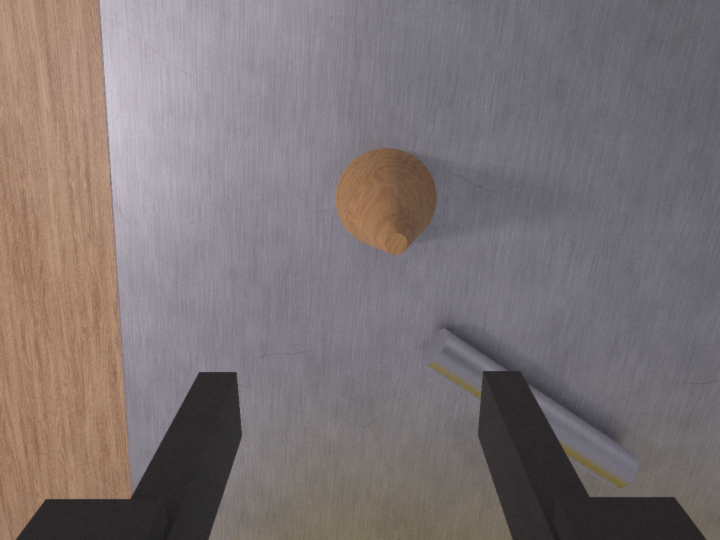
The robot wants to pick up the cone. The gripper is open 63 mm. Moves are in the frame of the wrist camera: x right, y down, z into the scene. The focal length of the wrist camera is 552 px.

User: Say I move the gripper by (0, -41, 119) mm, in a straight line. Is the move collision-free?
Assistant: Yes.

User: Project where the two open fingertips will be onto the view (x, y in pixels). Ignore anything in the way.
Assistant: (293, 256) and (425, 256)

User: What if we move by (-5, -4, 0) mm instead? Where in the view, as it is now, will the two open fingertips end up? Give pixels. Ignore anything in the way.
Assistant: (221, 385) and (460, 384)

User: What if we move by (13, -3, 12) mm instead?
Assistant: (294, 381) and (515, 380)

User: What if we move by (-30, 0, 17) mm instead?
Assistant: (153, 388) and (366, 387)

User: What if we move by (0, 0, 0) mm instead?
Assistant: (239, 401) and (477, 401)

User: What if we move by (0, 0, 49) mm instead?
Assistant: (270, 368) and (449, 367)
